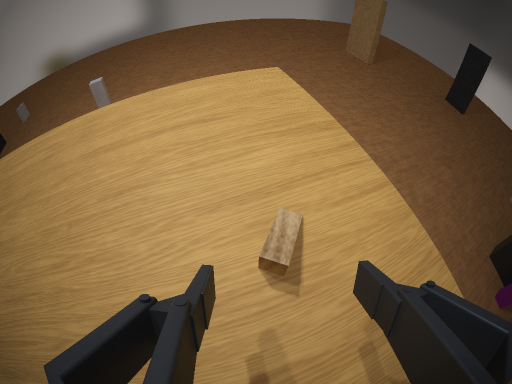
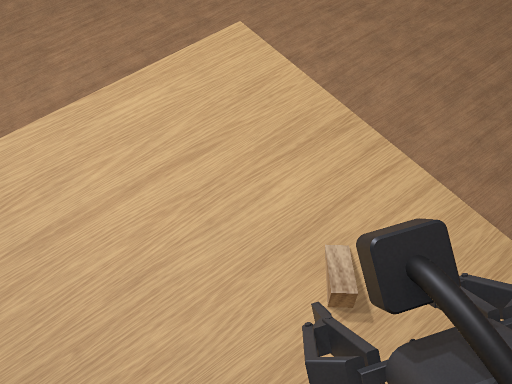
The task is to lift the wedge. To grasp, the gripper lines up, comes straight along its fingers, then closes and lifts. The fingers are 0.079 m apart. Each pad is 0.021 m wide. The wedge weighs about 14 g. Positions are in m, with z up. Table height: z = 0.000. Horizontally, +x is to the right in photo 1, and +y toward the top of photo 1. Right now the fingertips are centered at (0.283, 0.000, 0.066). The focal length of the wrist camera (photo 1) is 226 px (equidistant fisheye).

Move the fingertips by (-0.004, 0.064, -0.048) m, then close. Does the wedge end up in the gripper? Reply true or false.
true
